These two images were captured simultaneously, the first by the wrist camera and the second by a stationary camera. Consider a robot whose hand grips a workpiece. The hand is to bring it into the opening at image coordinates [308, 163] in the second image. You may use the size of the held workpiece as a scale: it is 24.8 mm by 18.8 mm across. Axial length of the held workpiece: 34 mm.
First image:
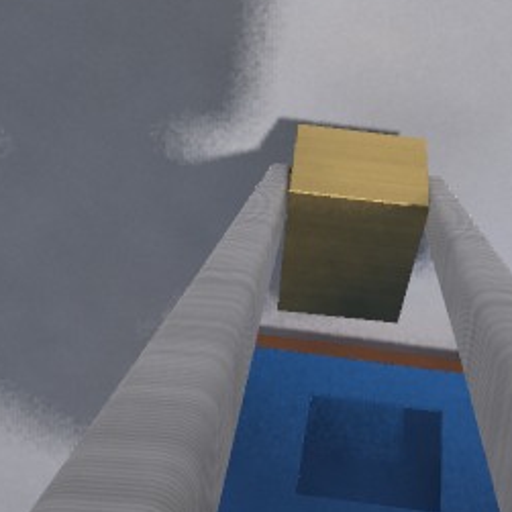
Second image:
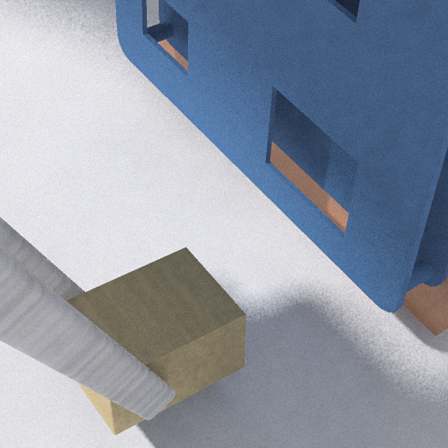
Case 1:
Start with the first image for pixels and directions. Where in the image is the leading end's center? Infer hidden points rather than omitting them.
(339, 282)
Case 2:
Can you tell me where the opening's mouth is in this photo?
(372, 449)
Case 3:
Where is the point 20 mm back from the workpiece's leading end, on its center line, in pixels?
(351, 216)
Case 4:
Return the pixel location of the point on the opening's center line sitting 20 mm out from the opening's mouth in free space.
(382, 401)
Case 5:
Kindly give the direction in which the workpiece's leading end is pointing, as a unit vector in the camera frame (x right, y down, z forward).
[-0.12, 0.71, 0.69]
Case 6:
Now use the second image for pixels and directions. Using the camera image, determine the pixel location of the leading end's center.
(215, 306)
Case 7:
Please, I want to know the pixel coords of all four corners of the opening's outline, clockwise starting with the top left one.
(272, 85), (358, 163), (343, 239), (265, 163)
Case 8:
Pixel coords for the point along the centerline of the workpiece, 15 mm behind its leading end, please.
(159, 334)
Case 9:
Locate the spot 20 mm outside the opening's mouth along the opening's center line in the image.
(241, 195)
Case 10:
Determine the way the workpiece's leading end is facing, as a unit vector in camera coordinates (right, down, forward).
[0.80, -0.40, 0.45]
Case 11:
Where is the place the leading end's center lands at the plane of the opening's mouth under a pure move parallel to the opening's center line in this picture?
(331, 243)
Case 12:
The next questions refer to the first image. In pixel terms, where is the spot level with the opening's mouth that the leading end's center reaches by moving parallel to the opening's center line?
(329, 375)
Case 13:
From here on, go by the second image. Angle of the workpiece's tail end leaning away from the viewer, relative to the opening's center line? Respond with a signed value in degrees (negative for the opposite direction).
1.4
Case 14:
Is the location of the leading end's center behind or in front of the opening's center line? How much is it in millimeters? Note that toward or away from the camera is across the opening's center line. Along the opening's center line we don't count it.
8.0 mm behind
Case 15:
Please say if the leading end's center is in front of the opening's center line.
no
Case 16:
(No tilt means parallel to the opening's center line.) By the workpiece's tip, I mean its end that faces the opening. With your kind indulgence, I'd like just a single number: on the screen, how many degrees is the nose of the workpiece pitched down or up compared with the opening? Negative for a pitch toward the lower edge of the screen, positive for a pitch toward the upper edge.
-2.3°
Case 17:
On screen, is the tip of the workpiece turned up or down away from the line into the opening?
down
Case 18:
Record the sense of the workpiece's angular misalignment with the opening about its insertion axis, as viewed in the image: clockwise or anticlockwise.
anticlockwise
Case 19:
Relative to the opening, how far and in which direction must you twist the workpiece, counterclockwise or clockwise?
Twist it 3.8° clockwise.
